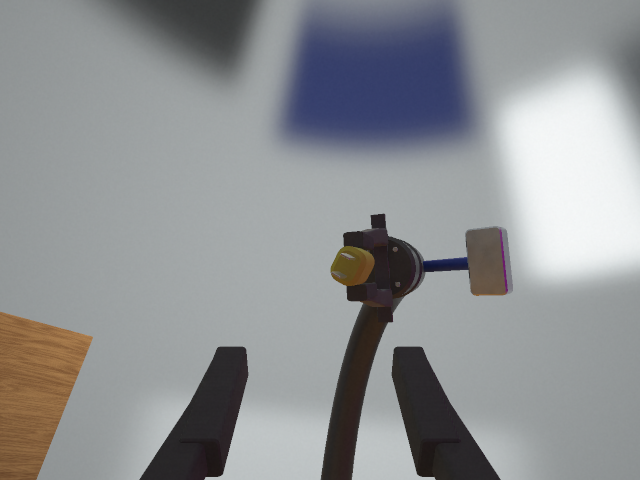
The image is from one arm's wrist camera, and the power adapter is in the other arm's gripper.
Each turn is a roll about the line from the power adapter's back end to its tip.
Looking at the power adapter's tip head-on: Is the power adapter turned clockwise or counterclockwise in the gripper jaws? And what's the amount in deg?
31.3° clockwise
